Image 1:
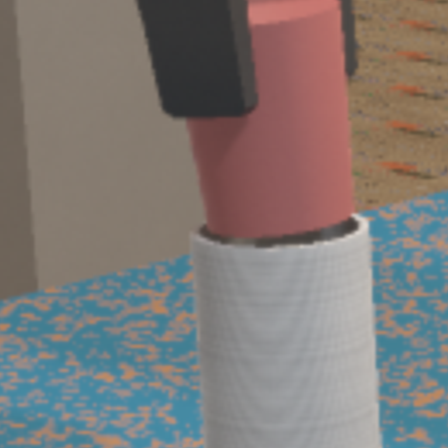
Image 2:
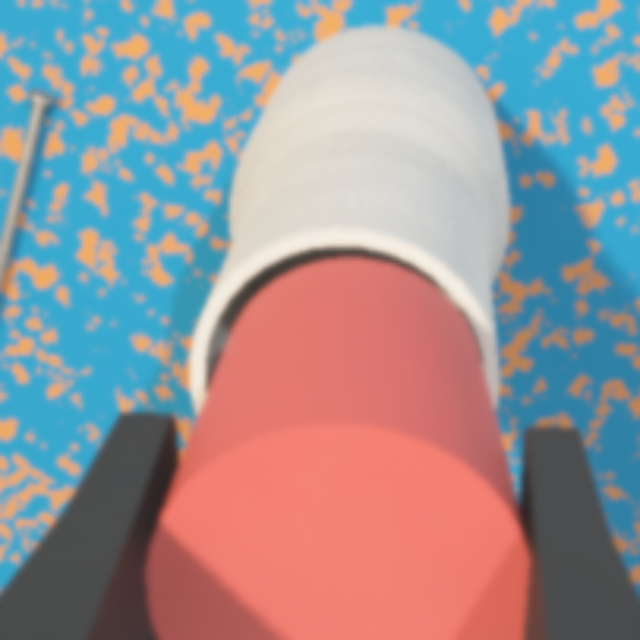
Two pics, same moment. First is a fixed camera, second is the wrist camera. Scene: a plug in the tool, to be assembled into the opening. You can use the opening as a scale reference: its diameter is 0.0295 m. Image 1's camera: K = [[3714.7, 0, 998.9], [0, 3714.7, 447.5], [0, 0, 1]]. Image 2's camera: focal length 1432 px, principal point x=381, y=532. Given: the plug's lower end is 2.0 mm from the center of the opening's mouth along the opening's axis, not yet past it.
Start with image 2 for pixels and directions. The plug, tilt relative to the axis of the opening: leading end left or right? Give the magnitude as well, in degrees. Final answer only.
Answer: Left, 2 deg
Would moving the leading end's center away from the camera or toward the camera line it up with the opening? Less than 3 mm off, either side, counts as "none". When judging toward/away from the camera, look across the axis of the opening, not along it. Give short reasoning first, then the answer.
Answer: Image 2: leading end at x=352, y=381, opening at x=344, y=383
Image 1: leading end at x=281, y=219, opening at x=280, y=228
Let g be the gap along the axis, d the offset away from image 2's camera, and s the offset to the right in image 2
s ≈ 0.8 mm
In image 2 it looks -0.3 mm out along the axis: 0.38 g + 0.92 d - 0.01 s = -0.3
In image 1 it looks 1.6 mm out along the axis: 0.97 g + 0.15 d - 0.18 s = 1.6
Solving: g = 2.0 mm, d = -1.1 mm
Answer: none
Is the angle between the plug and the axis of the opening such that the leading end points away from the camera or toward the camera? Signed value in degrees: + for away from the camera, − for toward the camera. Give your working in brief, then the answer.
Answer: If it were straight, the plug would be seen about 22° from end-on
It's seen about 26° from end-on
Its tail end leans 26 - 22 = 4° away from the camera, so its leading end points toward the camera
Answer: -4
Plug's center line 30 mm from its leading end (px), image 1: x=259, y=58
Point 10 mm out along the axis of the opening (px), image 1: x=276, y=175
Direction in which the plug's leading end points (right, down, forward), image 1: [0.07, 0.95, 0.29]
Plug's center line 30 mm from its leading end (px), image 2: x=343, y=537
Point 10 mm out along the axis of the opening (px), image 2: x=338, y=421
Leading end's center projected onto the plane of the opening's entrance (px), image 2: x=353, y=374
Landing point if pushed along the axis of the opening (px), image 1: x=281, y=229
